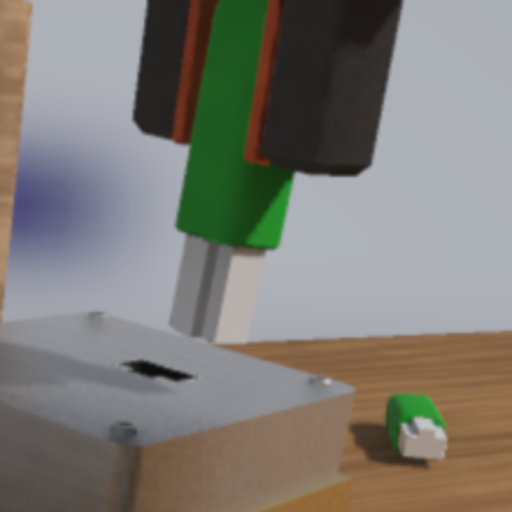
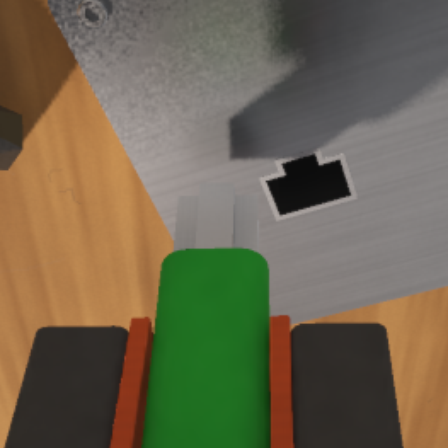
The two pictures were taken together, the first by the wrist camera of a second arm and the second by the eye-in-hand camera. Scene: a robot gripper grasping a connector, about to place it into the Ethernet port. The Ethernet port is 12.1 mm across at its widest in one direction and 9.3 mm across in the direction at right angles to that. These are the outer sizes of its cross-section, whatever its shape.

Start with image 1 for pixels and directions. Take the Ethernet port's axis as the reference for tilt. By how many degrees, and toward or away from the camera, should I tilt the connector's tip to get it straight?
2 degrees, away from the camera.

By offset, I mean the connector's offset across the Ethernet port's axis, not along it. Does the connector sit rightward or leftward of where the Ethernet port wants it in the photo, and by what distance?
Rightward, 6.8 mm

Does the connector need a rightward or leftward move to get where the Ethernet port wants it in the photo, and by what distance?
Leftward, 6.8 mm

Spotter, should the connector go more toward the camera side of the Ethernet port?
No

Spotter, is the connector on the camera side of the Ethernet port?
Yes
